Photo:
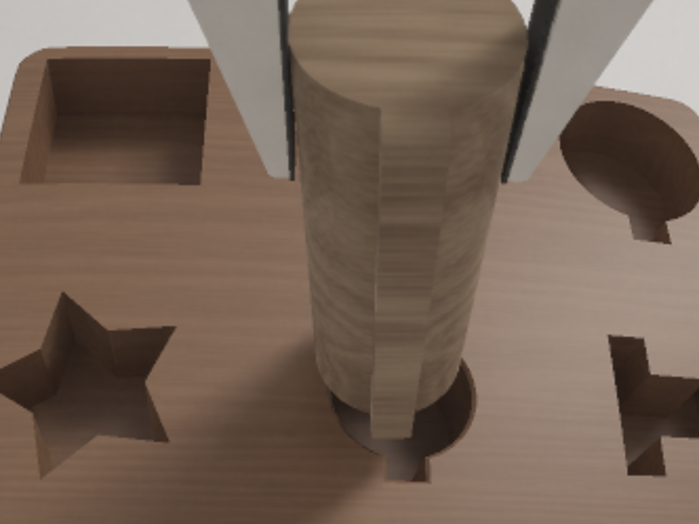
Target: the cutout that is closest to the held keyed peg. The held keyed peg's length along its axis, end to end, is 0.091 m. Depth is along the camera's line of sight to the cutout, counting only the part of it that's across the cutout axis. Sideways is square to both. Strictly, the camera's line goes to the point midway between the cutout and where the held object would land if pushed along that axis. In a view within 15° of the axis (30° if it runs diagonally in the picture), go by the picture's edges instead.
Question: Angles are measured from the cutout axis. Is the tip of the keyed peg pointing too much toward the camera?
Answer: No
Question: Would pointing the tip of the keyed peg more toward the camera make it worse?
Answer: No
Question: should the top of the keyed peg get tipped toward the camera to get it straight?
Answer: no
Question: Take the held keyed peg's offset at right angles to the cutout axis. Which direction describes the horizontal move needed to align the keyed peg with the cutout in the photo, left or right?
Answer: Right
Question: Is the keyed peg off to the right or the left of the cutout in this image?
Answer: The left
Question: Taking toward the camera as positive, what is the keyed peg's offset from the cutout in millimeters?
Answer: -4 mm
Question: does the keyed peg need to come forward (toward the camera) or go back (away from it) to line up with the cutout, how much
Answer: forward, 4 mm
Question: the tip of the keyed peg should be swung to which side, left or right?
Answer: left
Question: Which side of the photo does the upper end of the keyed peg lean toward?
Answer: The left.
